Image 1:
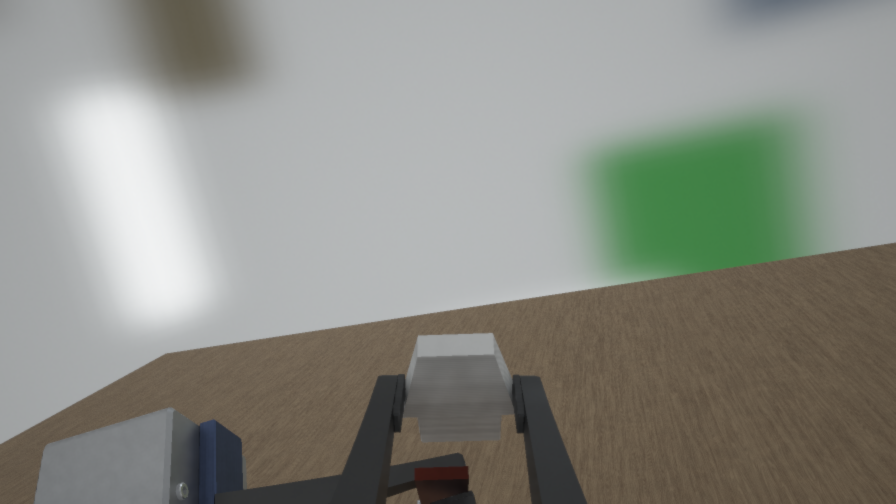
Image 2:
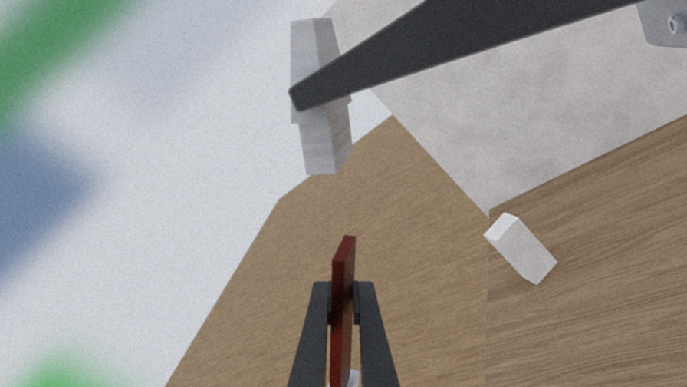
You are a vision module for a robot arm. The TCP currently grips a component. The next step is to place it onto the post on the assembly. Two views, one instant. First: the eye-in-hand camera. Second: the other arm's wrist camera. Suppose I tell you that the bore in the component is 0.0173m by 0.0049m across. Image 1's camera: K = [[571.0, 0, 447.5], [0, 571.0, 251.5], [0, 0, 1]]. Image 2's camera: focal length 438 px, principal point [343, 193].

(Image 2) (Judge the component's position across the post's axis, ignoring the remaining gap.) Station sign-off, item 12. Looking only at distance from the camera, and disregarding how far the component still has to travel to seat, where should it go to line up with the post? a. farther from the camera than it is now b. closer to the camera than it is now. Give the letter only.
b
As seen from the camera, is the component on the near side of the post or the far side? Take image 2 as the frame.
far
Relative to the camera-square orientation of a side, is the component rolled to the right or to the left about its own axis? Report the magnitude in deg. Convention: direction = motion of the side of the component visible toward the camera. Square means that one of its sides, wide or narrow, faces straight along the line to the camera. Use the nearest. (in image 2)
17.2° left
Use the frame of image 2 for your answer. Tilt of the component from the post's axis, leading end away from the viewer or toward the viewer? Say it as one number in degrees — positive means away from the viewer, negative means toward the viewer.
-0.8
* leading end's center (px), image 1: [460, 426]
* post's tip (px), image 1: [441, 473]
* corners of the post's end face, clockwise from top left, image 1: [414, 467], [468, 466], [468, 478], [414, 480]
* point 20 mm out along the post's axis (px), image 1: [439, 452]
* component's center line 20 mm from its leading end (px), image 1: [458, 387]
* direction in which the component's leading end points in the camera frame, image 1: [0.04, 0.70, 0.72]
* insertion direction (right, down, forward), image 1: [0.02, 0.59, 0.81]
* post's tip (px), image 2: [344, 247]
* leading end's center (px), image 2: [331, 163]
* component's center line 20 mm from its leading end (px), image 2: [321, 91]
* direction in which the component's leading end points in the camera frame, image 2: [0.12, 0.93, 0.34]
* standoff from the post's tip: 23 mm
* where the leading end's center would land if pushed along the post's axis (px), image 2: [329, 236]
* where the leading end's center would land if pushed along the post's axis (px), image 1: [460, 452]
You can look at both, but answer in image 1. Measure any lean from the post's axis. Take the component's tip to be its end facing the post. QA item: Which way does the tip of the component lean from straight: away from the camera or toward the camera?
The tip leans 8.4° toward the camera.
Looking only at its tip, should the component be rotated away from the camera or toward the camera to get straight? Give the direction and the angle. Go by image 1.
Away from the camera, 8.4°
